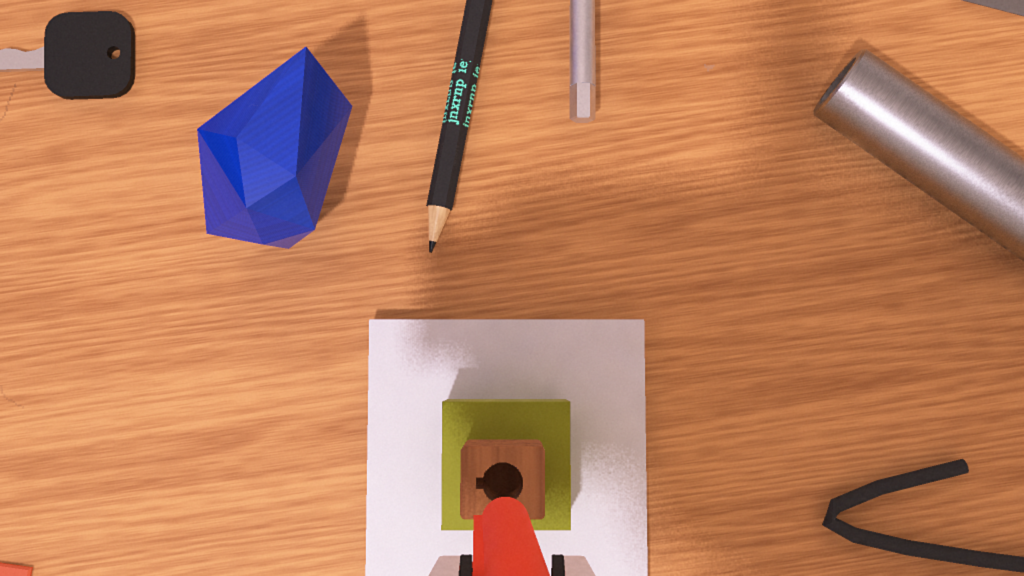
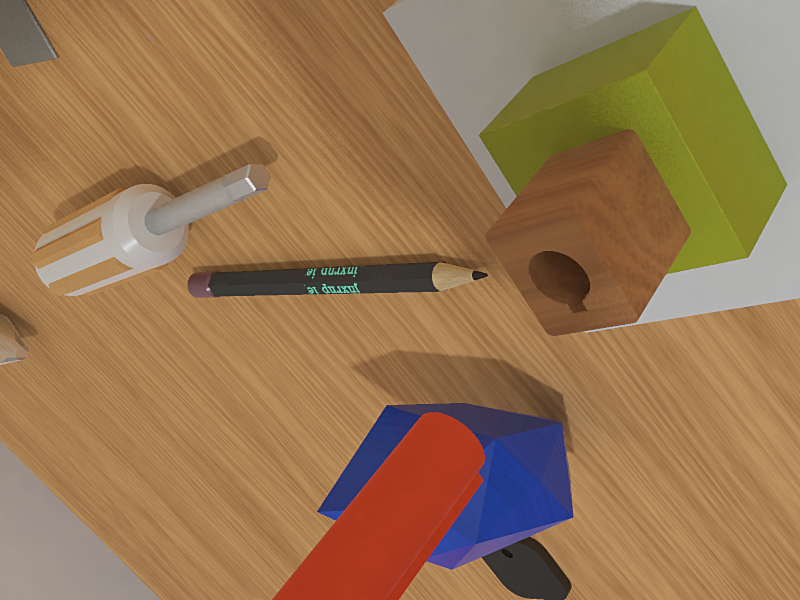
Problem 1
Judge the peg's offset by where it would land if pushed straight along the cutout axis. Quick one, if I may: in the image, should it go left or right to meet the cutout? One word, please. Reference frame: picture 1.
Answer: left
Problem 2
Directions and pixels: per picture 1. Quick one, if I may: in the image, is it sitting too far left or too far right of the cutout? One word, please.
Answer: right
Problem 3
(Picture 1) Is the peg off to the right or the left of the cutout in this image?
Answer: The right
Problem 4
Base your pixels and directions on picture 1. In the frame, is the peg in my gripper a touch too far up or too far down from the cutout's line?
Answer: down
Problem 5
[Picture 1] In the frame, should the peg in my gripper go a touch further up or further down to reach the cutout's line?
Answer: up
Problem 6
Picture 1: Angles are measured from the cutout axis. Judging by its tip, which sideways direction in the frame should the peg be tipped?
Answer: Right
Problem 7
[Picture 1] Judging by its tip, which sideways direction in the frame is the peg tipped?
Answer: Left
